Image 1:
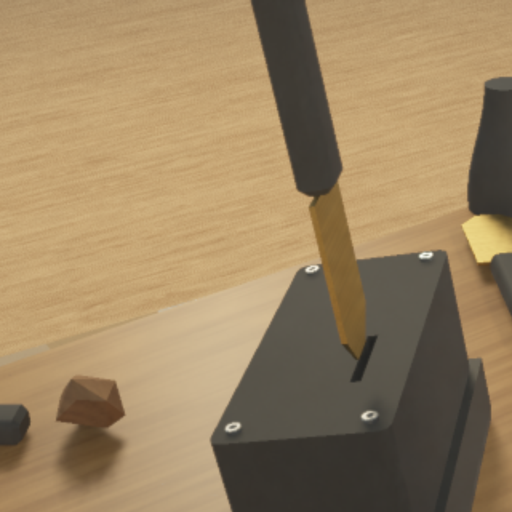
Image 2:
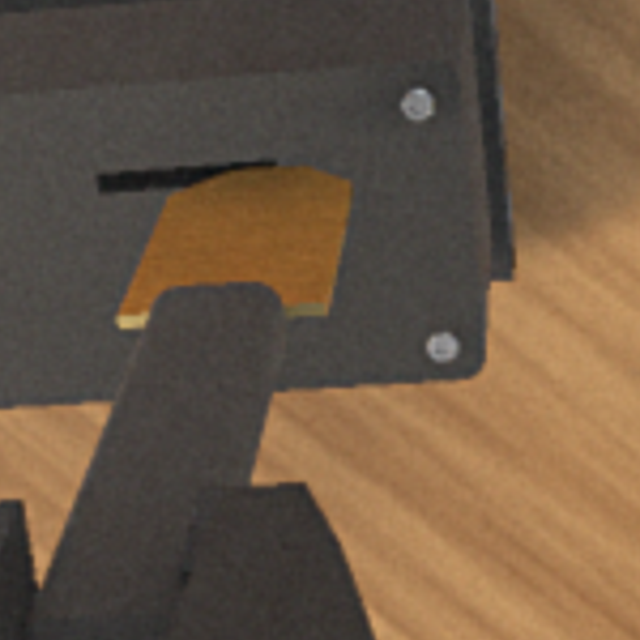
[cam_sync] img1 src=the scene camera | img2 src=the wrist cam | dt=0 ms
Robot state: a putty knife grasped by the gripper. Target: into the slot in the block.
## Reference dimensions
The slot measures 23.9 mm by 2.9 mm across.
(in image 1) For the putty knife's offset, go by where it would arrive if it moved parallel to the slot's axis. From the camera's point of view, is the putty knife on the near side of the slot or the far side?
The near side.
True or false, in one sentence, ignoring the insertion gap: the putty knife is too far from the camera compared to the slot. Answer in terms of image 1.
False, it is not too far from the camera.
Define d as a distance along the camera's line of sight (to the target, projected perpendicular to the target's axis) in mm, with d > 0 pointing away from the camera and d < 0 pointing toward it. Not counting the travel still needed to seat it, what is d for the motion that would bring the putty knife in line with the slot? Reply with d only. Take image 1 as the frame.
12.5
